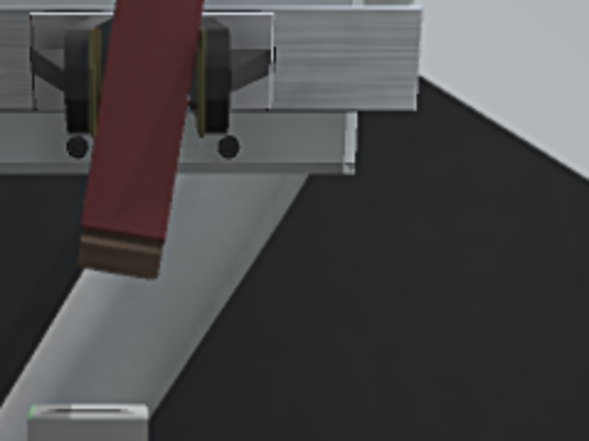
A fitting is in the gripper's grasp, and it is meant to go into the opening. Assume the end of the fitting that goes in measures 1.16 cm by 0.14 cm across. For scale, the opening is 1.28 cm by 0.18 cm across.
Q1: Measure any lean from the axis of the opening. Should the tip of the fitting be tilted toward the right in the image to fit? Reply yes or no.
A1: yes
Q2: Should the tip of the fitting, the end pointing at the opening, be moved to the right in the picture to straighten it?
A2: Yes
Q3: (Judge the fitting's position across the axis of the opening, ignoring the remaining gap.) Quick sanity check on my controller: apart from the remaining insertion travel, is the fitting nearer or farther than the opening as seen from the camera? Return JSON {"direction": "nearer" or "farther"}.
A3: {"direction": "farther"}
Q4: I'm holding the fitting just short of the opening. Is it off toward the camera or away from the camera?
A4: It's off away from the camera.
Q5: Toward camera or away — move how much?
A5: 13 mm toward the camera.
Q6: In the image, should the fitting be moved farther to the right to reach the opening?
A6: No
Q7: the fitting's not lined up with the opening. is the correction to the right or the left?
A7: to the left
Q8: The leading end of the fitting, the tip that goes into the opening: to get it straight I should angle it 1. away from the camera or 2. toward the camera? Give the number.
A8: 1
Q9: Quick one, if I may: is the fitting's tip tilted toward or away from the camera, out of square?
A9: Toward
